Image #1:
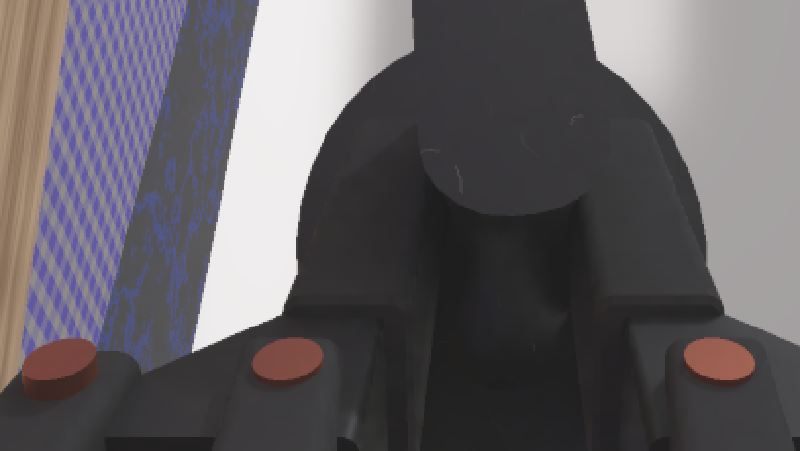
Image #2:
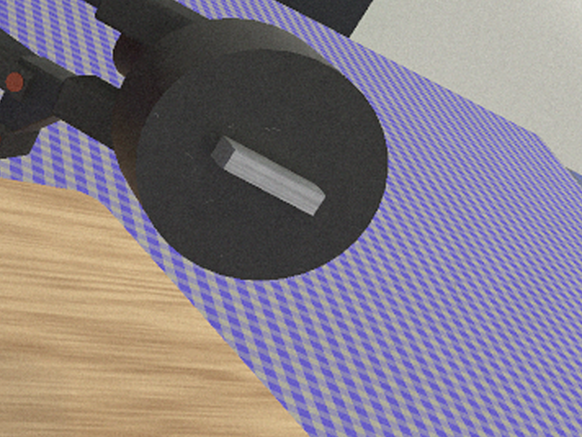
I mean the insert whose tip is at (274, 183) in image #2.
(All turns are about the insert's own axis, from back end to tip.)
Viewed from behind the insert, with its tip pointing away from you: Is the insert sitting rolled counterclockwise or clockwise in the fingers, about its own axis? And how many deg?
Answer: 5.7° counterclockwise
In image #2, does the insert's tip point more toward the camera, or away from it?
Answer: Toward
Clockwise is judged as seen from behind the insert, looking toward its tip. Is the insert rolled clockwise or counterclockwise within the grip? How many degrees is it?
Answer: 5.7° counterclockwise
